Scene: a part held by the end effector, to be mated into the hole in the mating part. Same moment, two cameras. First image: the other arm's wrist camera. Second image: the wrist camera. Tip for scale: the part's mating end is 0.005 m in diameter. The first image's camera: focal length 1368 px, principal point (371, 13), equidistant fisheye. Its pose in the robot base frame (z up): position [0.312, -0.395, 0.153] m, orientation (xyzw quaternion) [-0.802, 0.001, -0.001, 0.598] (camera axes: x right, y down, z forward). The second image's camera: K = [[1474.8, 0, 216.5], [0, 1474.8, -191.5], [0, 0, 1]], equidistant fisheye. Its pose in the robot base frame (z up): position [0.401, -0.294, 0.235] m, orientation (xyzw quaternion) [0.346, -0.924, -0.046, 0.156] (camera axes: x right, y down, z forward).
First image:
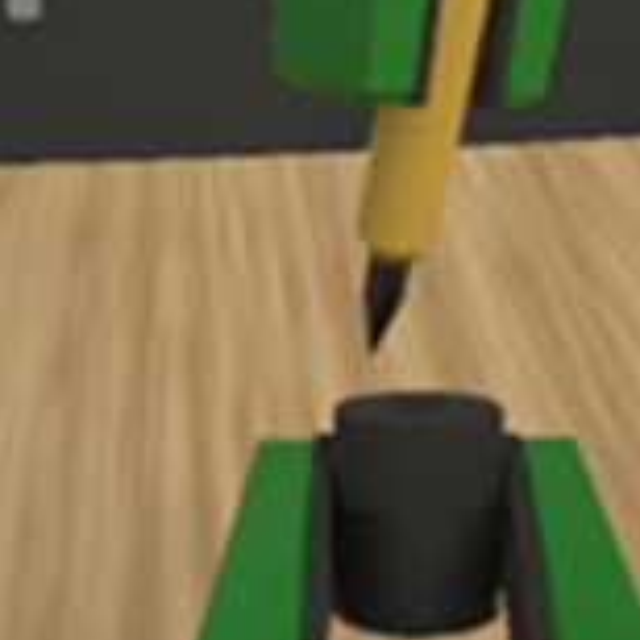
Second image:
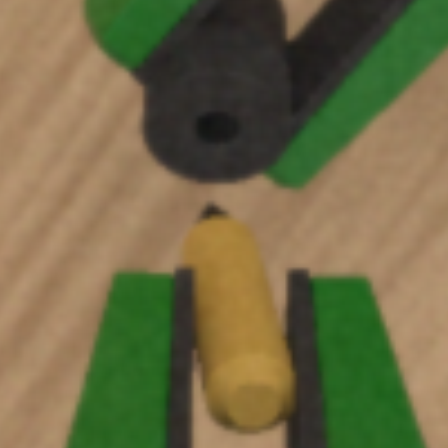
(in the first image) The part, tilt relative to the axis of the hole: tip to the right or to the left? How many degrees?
10 degrees left
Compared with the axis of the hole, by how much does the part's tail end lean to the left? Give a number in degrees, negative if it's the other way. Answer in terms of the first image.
-10
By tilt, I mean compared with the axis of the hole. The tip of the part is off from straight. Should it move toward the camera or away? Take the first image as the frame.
toward
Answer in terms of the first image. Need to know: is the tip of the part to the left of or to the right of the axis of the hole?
Left
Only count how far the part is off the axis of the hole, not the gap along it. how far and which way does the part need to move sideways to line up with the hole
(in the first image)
5.2 mm right
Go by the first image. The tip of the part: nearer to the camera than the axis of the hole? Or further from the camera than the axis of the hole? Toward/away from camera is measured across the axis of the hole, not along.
Further
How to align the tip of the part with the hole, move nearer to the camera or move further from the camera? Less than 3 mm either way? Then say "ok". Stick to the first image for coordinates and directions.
Nearer
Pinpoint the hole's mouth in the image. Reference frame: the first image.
(418, 405)
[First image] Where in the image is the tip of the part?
(371, 354)
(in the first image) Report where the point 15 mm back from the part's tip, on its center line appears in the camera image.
(395, 234)
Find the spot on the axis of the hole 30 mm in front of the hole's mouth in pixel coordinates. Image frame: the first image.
(418, 133)
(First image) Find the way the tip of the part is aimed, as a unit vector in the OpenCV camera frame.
[-0.18, 0.96, 0.22]
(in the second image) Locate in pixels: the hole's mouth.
(217, 131)
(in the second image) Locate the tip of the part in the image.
(209, 204)
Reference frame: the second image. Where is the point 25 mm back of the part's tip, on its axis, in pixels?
(228, 290)
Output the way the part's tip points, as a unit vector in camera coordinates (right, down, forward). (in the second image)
[-0.09, -0.13, 0.99]
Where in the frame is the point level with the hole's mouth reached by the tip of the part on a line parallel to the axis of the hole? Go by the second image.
(209, 179)
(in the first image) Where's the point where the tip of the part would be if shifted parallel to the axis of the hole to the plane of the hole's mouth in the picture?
(371, 394)
